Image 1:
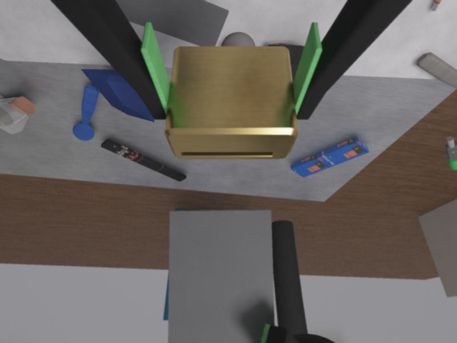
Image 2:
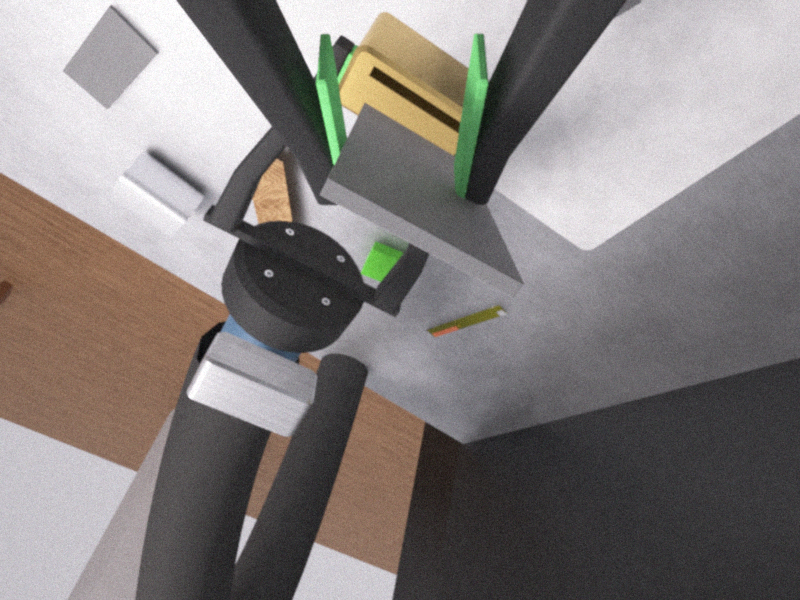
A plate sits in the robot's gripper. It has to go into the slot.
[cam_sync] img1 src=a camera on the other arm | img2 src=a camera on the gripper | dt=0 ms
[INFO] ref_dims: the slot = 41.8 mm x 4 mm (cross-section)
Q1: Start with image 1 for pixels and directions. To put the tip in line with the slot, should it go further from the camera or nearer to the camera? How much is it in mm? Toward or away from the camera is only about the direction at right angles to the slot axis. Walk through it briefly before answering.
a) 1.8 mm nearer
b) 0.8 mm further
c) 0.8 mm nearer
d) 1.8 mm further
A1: Image 1: tip at (220, 210), slot at (226, 154)
Image 2: tip at (415, 138), slot at (419, 102)
Let g be the gap along the axis, d the offset away from image 1's camera, and s the offset to the right in image 1
s ≈ -2.4 mm
In image 1 it looks 23.1 mm out along the axis: 0.89 g + 0.45 d = 23.1
In image 2 it looks 11.7 mm out along the axis: 0.39 g - 0.88 d - 0.28 s = 11.7
Solving: g = 26.4 mm, d = -0.8 mm
Final answer: b
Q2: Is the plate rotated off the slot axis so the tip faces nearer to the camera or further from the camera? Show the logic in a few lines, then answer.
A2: If it were straight, the plate would be seen about 75° from end-on
It's seen about 92° from end-on
Its rear end leans 92 - 75 = 17° further from the camera, so its tip points nearer to the camera
Final answer: nearer
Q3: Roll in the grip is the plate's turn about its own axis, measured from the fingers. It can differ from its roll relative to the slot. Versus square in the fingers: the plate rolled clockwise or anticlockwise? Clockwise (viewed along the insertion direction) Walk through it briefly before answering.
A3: Across its tip, its midline runs from (170, 210) to (270, 209)
Square in the fingers, that would run from (182, 209) to (266, 210)
So it's rolled about 30° clockwise
Final answer: clockwise
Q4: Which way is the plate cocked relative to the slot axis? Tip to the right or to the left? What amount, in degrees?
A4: left, 1 deg
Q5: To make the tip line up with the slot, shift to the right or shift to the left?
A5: right
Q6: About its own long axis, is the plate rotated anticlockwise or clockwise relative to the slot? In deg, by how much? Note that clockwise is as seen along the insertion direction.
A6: anticlockwise, 2 deg
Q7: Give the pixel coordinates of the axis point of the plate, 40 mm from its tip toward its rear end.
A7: (221, 311)
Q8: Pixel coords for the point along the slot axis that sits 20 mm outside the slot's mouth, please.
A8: (226, 196)
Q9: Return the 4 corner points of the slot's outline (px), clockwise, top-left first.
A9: (180, 152), (273, 152), (271, 156), (181, 156)
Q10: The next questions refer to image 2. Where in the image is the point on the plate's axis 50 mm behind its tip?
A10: (419, 178)
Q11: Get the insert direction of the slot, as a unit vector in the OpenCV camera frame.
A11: [0.14, -0.69, 0.71]
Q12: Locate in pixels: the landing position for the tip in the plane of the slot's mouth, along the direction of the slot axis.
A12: (423, 107)
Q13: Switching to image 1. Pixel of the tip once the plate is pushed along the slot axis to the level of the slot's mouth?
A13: (221, 153)
